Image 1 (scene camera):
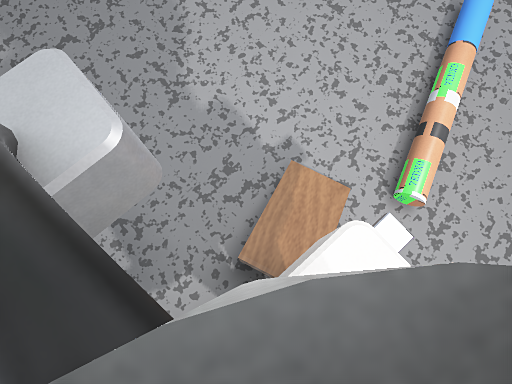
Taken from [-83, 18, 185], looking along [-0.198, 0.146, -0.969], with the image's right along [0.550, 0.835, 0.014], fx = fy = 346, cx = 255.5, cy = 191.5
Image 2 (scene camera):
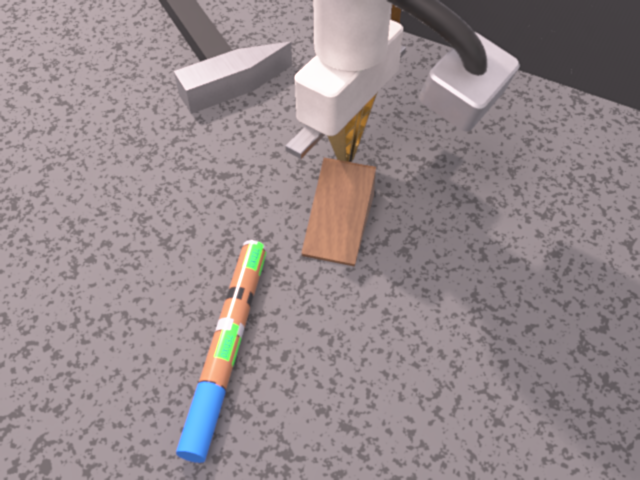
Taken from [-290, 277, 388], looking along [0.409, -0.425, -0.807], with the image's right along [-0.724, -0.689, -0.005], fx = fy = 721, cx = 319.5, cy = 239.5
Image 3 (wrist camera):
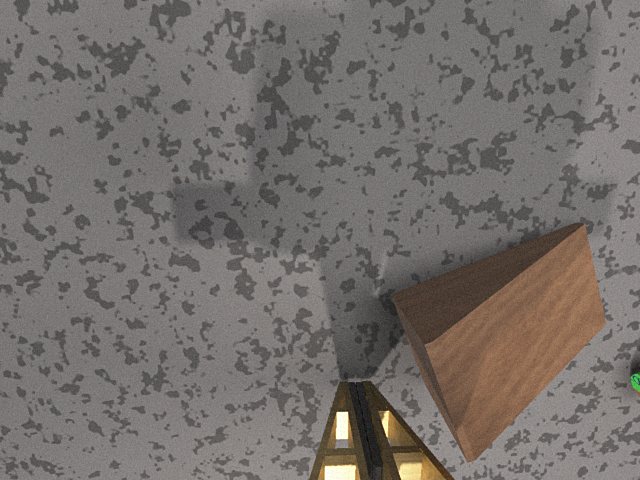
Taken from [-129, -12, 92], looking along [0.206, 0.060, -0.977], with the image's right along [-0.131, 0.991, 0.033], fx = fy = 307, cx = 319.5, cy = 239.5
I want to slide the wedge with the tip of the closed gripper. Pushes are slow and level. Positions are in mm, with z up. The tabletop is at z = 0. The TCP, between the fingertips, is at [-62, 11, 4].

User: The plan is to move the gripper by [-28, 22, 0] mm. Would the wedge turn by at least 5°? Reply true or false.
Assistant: true

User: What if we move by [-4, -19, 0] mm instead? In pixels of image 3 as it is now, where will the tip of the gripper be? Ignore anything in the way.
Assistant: [297, 372]
